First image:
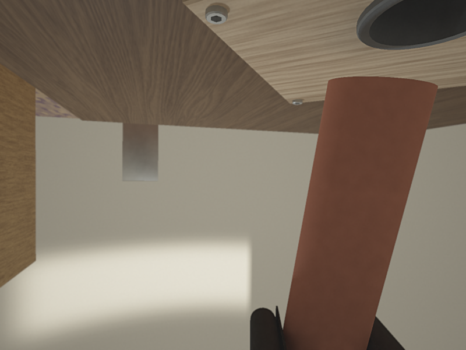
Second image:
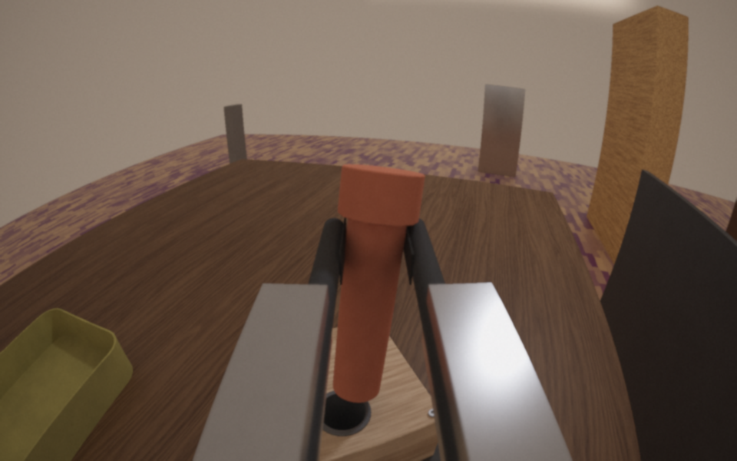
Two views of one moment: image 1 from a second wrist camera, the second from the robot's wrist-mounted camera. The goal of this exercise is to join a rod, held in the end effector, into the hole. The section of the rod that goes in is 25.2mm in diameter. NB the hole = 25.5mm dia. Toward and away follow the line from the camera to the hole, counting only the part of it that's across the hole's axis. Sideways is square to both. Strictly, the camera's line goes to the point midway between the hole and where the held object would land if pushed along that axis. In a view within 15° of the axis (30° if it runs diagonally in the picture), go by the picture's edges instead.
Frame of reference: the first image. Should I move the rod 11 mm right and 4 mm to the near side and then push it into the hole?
Not yet. Tilt the rod's tail end 11 deg right and 7 deg to the near side, pivoting on its tip. Then make that move, and slide it straight in.

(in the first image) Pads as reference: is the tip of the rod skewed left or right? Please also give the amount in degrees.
7 deg right
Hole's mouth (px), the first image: (432, 19)
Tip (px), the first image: (378, 84)
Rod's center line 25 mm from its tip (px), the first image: (357, 177)
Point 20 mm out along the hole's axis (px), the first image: (430, 108)
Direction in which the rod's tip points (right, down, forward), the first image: [0.11, -0.97, -0.23]
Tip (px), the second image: (356, 386)
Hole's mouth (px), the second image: (342, 410)
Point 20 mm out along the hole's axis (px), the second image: (340, 389)
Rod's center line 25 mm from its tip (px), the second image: (361, 349)
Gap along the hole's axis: 12 mm
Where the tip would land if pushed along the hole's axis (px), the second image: (356, 398)
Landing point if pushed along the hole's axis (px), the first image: (379, 38)
